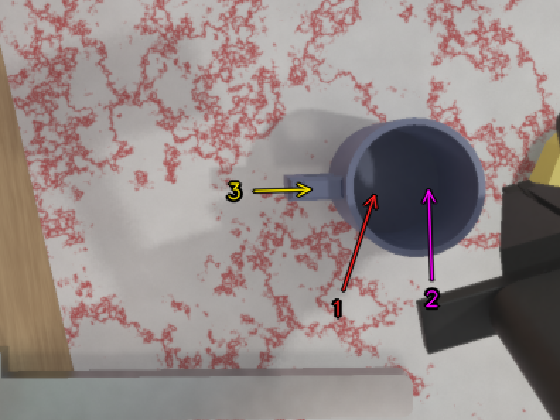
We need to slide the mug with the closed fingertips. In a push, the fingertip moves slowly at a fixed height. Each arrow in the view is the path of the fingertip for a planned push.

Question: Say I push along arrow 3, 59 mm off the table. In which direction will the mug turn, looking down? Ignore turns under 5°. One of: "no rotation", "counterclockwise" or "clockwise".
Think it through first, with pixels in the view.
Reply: The push goes from (254, 191) to (309, 189).
In the view, it goes mostly right.
The center of mass is at (385, 183). Projected to the push's height, it's at (395, 185).
The push's line passes through the center of mass.
Pushing right, through the center of mass, slides it with almost no turn.
Answer: no rotation
